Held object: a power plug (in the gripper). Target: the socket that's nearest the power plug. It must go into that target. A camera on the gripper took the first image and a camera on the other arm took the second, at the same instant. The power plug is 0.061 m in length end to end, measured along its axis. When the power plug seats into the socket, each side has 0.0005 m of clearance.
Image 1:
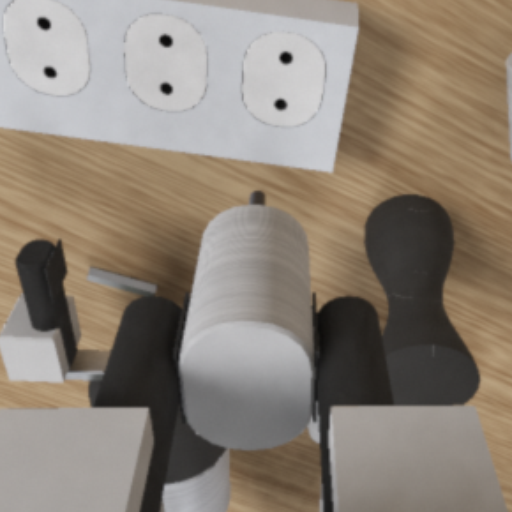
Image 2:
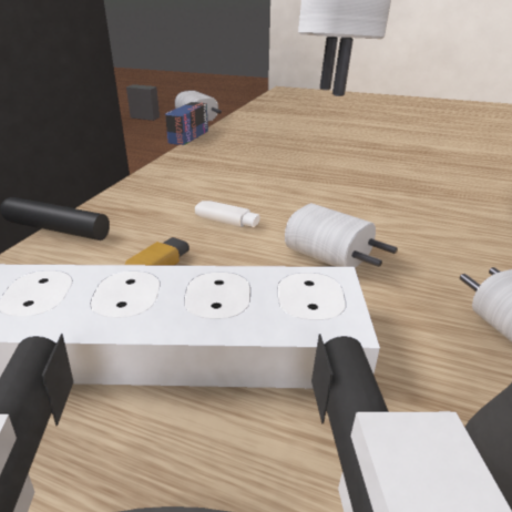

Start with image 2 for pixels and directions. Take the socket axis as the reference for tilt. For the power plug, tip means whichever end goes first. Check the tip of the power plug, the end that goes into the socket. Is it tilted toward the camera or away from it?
Toward the camera

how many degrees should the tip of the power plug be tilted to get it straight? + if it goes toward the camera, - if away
-6.8°

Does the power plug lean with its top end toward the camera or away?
away

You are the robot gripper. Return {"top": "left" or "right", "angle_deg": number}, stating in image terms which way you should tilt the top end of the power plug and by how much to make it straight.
{"top": "left", "angle_deg": 2.6}

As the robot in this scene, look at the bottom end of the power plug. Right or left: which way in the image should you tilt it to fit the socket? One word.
right

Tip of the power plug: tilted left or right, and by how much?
Left by 2.6°
